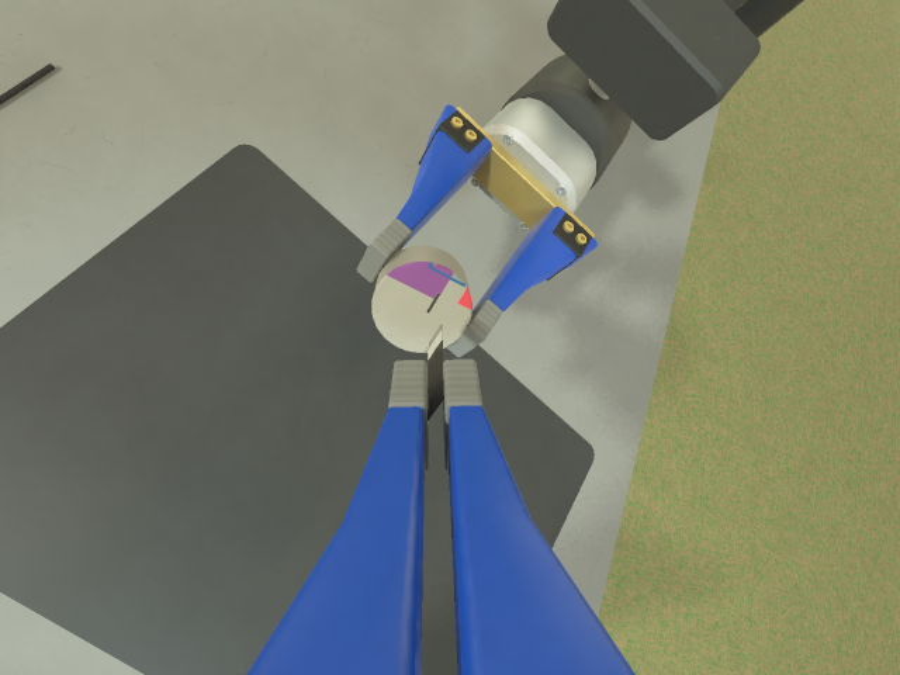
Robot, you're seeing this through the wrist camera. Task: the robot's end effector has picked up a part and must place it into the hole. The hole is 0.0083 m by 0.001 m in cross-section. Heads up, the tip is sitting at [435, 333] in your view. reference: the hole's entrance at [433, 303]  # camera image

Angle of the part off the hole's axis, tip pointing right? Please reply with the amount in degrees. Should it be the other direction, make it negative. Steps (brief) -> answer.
Tip at [435, 333]
30 mm back along its center line: [435, 391]
If it were straight, that would be at [438, 391]
The difference has a component of 3.0 px left
At about 4.02 px/mm, that's 3.0 / 4.02 = 0.7 mm
Its back end leans asin(0.7 / 30) = 1° that way, so its tip points right
Answer: 1

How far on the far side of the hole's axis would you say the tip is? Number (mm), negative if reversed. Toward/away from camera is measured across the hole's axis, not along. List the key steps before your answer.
Tip at [435, 333], hole at [433, 303]
Gap along the axis ≈ 22.7 mm
Pushed straight in, it lands at [433, 303]
Its miss has a component of 0.1 px to the near side
Scale that way ≈ 2.57 px/mm
Offset = 0.1 / 2.57 = 0.0 mm
Answer: 0.0

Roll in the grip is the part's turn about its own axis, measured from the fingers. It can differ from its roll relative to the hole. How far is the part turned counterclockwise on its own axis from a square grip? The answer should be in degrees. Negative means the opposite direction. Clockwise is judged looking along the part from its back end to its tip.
-30
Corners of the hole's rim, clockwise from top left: [437, 293], [440, 294], [429, 313], [426, 312]
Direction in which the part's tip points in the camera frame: [-0.01, -0.49, 0.87]
